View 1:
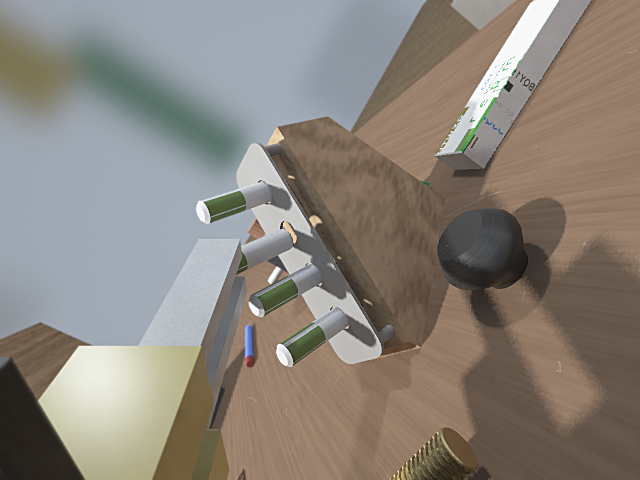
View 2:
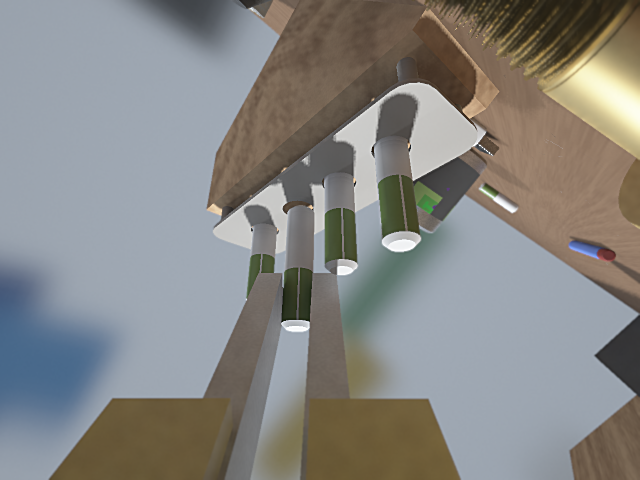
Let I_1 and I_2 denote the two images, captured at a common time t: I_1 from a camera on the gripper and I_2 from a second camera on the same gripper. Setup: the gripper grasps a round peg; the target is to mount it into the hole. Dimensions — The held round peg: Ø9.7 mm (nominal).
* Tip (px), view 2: (301, 210)
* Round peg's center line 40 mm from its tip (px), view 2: (297, 318)
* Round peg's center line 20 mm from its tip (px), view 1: (250, 255)
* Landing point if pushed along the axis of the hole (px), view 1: (290, 237)
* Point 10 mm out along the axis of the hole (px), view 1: (270, 240)
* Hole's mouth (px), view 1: (288, 233)
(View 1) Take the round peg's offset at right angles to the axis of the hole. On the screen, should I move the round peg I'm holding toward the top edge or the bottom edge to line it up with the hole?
top
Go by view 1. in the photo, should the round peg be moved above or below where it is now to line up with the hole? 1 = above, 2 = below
1
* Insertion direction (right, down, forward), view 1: [0.72, -0.35, 0.60]
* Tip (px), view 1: (288, 238)
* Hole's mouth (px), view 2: (298, 209)
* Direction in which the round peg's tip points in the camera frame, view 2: [0.01, -0.88, 0.47]
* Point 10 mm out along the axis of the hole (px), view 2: (297, 233)
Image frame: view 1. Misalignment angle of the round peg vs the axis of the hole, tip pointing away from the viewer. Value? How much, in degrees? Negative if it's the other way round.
1
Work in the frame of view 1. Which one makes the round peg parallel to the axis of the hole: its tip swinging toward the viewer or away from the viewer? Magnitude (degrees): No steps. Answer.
Toward, 1°
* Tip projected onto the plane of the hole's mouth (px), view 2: (301, 206)
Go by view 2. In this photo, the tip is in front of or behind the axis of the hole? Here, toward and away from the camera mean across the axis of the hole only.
In front
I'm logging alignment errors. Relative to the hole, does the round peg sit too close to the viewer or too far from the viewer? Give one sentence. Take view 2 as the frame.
It sits too close to the viewer.
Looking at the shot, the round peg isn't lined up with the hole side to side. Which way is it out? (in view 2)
Right
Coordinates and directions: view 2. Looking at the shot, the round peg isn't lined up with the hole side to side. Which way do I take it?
Left
